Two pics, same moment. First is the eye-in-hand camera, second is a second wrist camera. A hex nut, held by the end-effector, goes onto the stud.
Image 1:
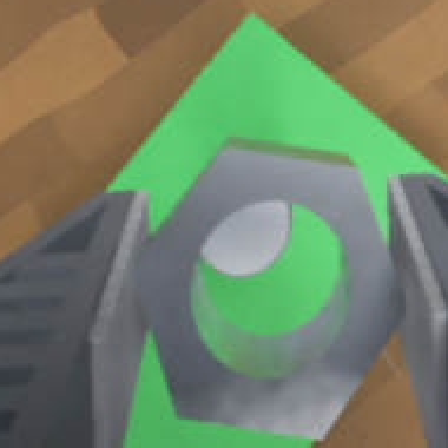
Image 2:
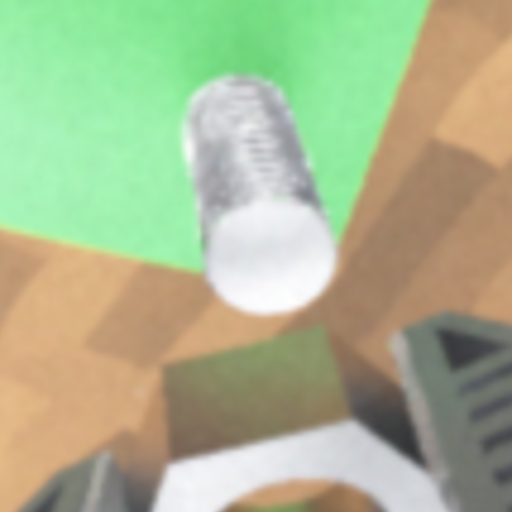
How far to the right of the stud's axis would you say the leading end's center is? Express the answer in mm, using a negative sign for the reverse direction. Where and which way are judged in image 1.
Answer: 4.2
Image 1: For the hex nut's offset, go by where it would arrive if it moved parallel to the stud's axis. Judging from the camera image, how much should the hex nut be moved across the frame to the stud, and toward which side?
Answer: 4.2 mm toward the left
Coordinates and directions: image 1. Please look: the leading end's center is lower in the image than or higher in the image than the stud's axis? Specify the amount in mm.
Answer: 1.3 mm higher
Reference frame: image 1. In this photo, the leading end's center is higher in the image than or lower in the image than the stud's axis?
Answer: higher
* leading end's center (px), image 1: (270, 256)
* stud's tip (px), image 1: (241, 222)
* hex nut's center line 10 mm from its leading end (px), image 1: (271, 278)
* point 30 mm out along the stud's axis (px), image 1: (234, 272)
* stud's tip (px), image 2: (271, 260)
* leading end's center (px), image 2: (274, 444)
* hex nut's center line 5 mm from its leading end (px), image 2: (282, 480)
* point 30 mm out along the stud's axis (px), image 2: (313, 430)
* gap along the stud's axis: 28.5 mm
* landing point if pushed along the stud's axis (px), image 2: (241, 281)
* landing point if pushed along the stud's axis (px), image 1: (269, 212)
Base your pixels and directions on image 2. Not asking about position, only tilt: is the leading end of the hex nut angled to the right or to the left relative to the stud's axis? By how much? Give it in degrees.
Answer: 0.0 degrees
